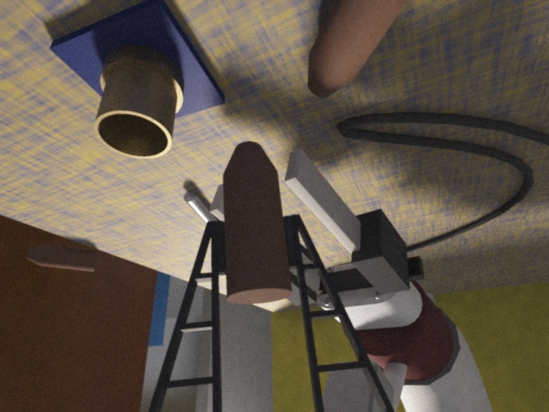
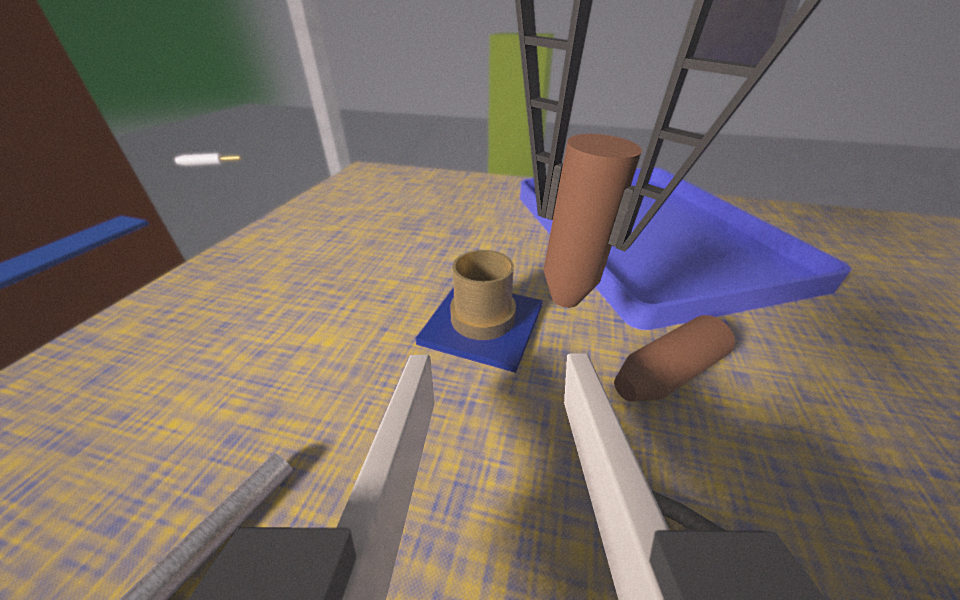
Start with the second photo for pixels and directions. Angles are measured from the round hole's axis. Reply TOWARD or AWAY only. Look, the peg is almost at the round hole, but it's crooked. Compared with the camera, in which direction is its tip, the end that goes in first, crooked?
AWAY
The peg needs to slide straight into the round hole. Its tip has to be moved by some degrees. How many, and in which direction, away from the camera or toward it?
2 degrees, toward the camera.
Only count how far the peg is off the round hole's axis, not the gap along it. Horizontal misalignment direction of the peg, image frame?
right
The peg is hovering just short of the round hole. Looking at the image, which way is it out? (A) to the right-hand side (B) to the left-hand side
A
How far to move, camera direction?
24.3 mm away from the camera.
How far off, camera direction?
24.3 mm too close to the camera.
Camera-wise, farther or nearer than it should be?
Nearer
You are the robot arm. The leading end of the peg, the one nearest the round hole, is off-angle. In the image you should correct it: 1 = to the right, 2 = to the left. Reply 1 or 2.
1
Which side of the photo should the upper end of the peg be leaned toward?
The left.
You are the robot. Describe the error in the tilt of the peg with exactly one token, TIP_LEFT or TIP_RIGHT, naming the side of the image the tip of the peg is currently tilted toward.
TIP_LEFT
